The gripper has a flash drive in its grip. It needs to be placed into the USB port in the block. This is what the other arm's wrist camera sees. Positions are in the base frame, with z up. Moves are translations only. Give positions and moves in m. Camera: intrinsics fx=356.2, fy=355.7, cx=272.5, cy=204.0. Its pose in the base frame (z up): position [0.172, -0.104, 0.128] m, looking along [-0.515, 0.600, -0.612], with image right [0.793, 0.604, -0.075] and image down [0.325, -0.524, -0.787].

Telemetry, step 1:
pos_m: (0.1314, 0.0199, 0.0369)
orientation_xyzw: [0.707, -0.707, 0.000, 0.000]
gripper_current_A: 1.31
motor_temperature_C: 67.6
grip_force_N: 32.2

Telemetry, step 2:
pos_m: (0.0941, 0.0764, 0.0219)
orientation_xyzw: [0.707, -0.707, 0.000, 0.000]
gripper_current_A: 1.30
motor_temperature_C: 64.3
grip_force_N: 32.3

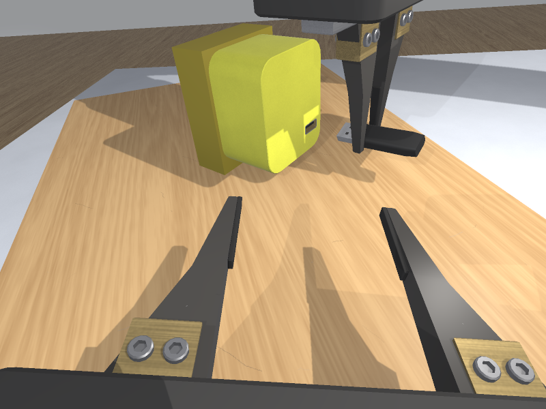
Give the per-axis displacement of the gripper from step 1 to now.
(-0.0373, 0.0565, -0.0150)
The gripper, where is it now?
(0.0941, 0.0764, 0.0219)
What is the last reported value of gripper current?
1.30 A
